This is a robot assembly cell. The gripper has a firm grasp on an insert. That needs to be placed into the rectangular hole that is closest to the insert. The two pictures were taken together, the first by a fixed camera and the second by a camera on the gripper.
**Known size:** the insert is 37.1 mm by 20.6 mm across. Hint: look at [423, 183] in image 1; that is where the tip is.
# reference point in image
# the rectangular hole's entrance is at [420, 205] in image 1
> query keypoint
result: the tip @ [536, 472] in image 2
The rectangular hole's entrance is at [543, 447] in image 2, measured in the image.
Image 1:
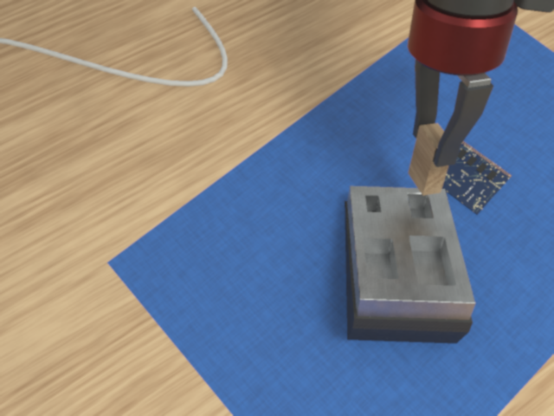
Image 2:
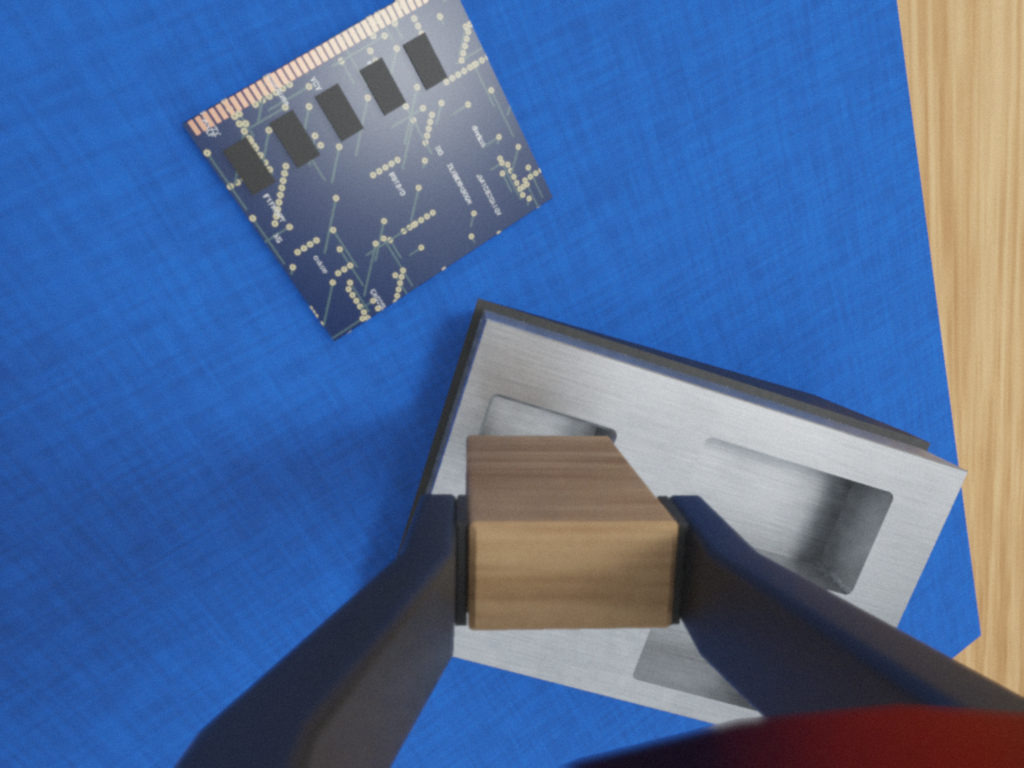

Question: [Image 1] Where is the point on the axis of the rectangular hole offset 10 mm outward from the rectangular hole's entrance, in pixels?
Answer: [421, 198]
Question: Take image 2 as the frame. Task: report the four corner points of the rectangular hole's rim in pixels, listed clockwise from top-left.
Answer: [494, 396], [614, 432], [591, 497], [472, 463]
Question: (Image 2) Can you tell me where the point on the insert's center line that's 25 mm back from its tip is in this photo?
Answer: [548, 506]
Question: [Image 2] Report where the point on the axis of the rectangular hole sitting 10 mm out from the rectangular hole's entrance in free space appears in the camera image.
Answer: [547, 458]
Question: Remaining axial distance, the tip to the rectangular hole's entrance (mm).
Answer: 26.4 mm
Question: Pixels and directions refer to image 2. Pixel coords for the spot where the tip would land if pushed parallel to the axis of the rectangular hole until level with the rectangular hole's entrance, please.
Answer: [528, 444]
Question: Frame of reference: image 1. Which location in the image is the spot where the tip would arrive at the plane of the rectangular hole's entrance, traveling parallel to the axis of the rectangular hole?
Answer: [419, 202]
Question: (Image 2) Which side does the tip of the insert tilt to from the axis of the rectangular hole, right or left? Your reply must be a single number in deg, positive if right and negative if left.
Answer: -0.8
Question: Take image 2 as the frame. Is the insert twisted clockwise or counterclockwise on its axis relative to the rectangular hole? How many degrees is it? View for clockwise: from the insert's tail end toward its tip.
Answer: 16.6° counterclockwise
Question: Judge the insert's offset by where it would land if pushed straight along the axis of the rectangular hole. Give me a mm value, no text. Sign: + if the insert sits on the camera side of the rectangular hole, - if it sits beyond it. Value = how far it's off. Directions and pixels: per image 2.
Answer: 2.6
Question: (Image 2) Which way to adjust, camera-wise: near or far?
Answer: Far.
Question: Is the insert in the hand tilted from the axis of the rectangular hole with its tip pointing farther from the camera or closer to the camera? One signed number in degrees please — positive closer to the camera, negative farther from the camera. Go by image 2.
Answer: -1.0
